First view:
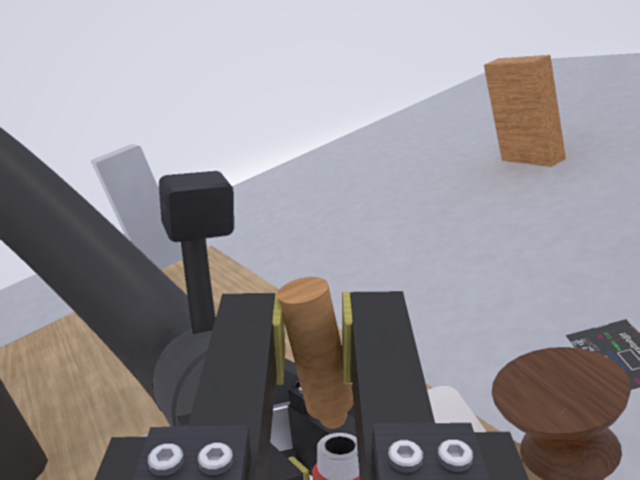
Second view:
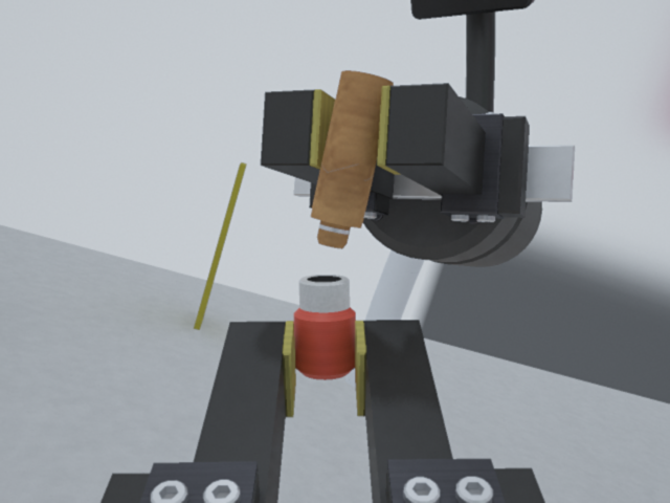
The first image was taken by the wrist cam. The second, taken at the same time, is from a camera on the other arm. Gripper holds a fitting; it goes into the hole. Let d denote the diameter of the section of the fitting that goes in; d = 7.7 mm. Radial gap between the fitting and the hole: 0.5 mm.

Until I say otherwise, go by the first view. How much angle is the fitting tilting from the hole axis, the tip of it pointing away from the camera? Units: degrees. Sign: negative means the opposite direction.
8
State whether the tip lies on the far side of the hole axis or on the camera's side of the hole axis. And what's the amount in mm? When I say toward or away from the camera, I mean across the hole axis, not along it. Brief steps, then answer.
The first view: tip at [334, 420], hole at [340, 445]
The second view: tip at [330, 246], hole at [324, 278]
Let g be the gap along the axis, d the offset away from the first view's camera, and s the offset to the right in the first view
s ≈ -1.6 mm
In the first view it looks 6.4 mm out along the axis: 0.83 g + 0.57 d = 6.4
In the second view it looks 8.0 mm out along the axis: 0.98 g - 0.18 d + 0.09 s = 8.0
Solving: g = 8.2 mm, d = -0.7 mm
Answer: 0.7 mm to the camera's side
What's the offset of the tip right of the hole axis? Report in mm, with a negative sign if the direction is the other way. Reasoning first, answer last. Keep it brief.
Tip at [334, 420], hole at [340, 445]
Gap along the axis ≈ 8.2 mm
Pushed straight in, it lands at [334, 446]
Its miss has a component of 5.6 px left
Scale that way ≈ 3.61 px/mm
Offset = 5.6 / 3.61 = 1.6 mm
Answer: -1.6
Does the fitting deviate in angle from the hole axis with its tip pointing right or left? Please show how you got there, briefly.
Tip at [334, 420]
30 mm back along its center line: [312, 328]
If it were straight, that would be at [333, 318]
The difference has a component of 21.2 px left
At about 3.9 px/mm, that's 21.2 / 3.9 = 5.4 mm
Its tail end leans asin(5.4 / 30) = 10° that way, so its tip points right
Answer: right
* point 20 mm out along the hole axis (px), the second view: [323, 198]
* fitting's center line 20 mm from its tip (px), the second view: [348, 165]
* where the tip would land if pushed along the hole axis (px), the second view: [331, 278]
